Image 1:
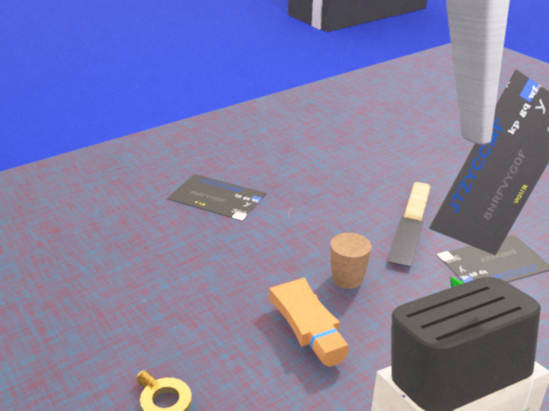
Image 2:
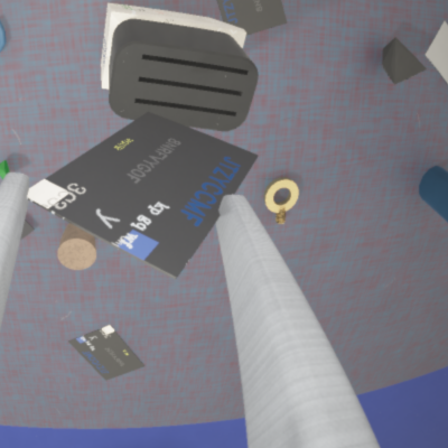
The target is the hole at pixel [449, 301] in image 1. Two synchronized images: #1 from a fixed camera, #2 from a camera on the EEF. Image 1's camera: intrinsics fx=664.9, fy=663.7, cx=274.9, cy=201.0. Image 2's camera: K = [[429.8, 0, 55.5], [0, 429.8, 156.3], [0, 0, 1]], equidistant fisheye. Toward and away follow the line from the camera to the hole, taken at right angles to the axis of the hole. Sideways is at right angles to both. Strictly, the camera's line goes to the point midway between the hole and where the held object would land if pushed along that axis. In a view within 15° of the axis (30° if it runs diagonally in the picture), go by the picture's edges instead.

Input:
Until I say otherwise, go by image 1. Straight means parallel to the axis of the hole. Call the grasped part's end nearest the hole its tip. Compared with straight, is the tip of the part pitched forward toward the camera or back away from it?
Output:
The tip is pitched forward toward the camera.

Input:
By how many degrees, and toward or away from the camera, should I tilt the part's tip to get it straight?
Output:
21 degrees, away from the camera.

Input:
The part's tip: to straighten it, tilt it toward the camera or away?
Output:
Away, by 21°.

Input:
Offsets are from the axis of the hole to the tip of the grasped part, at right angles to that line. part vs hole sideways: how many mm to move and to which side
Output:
5.9 mm, left

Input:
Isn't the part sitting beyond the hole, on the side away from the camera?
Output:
No

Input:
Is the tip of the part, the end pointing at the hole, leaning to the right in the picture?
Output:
No

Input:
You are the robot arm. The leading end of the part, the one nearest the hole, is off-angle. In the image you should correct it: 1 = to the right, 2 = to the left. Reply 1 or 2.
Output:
1

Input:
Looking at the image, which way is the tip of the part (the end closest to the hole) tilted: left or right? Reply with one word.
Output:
left
